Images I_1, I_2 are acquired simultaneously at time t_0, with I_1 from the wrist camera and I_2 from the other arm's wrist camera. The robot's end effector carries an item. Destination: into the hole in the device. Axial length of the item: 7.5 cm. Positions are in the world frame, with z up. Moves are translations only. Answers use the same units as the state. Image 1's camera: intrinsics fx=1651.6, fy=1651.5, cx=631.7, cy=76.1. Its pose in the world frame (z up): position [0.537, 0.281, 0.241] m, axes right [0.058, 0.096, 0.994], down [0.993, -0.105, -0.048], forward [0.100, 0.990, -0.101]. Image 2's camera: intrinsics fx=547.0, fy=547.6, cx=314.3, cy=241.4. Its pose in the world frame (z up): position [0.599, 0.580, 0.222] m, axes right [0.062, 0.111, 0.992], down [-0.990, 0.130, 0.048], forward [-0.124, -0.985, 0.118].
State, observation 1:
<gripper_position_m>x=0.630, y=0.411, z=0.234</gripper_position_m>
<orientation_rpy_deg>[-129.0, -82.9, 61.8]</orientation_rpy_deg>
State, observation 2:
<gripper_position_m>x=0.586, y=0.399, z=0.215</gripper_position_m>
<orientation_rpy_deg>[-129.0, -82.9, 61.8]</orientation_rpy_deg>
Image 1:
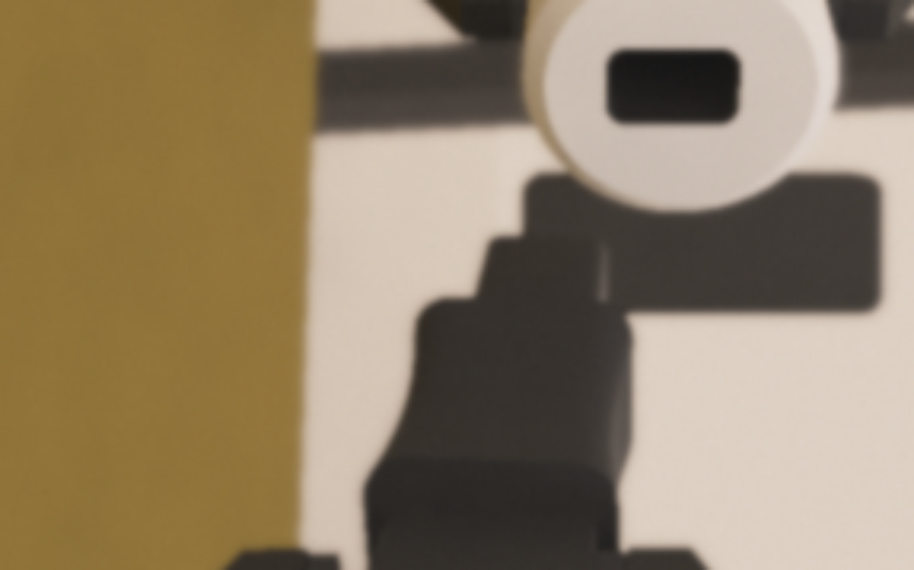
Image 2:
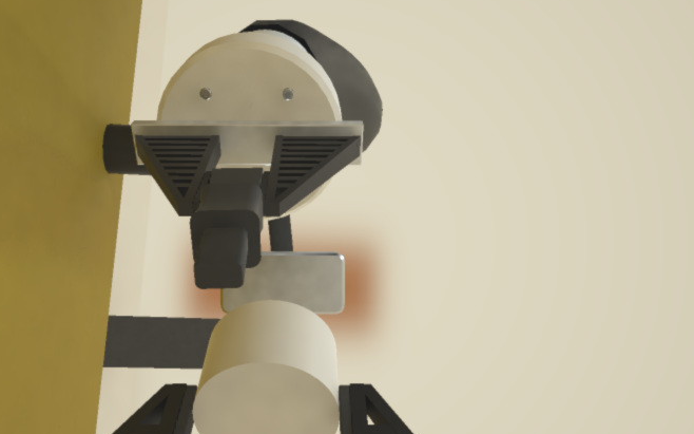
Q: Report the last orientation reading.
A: [-129.0, -82.9, 61.8]
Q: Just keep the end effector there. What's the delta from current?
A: x=0.000, y=0.000, z=0.000
